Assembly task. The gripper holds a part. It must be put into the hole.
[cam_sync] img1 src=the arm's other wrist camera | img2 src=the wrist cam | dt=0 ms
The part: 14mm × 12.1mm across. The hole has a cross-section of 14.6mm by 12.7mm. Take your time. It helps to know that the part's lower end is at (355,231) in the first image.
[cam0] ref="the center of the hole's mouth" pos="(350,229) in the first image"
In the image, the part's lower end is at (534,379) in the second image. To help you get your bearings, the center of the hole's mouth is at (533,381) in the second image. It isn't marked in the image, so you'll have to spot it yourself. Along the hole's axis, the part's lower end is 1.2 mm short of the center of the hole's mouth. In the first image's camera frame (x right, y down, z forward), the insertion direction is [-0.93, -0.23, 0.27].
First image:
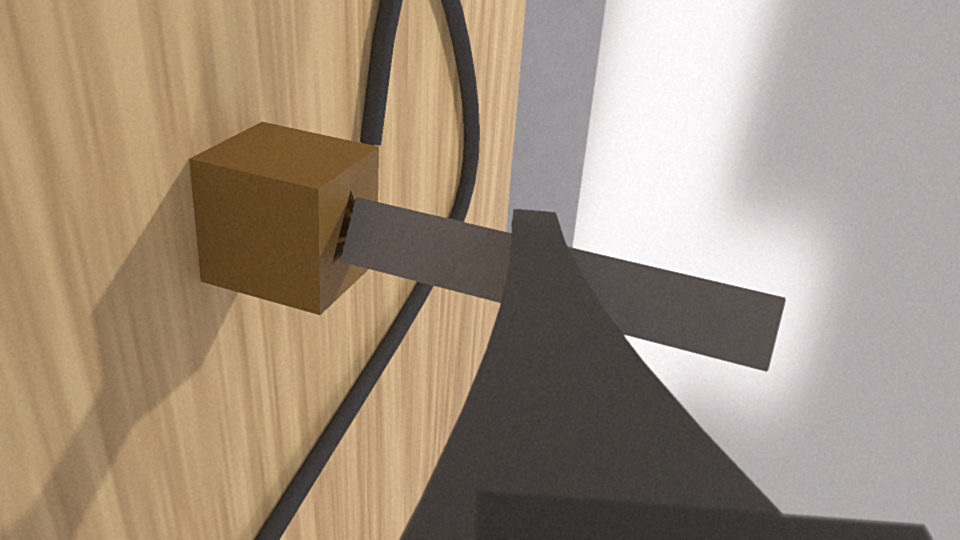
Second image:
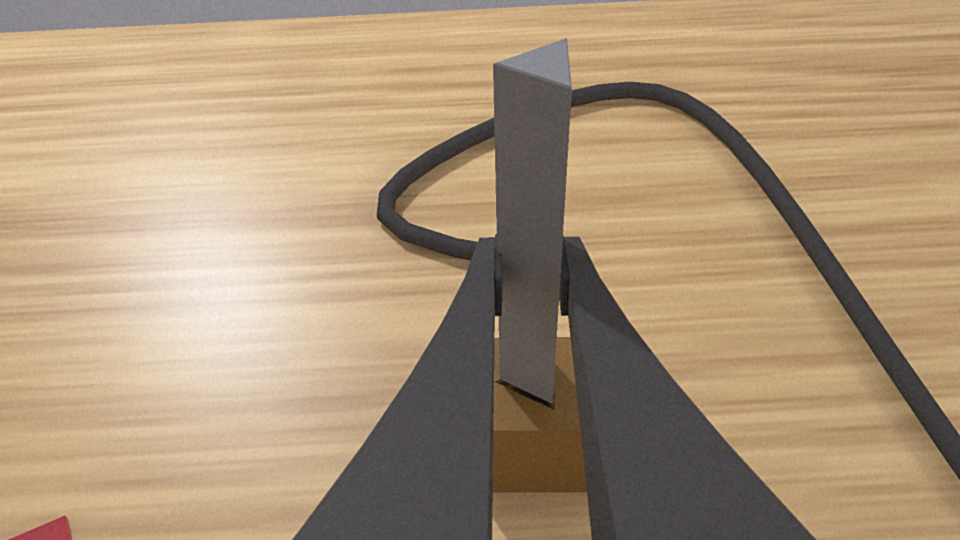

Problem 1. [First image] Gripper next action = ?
It's lined up and straight, so slide it straight in.
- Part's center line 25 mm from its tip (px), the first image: (463,257)
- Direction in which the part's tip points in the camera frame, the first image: [-0.93, -0.23, 0.27]
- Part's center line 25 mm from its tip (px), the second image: (536,312)
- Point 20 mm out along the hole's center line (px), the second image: (535,329)
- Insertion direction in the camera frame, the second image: [0.03, 0.67, 0.74]
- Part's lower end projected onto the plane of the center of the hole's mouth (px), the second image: (534,382)
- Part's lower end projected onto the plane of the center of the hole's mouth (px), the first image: (350,229)
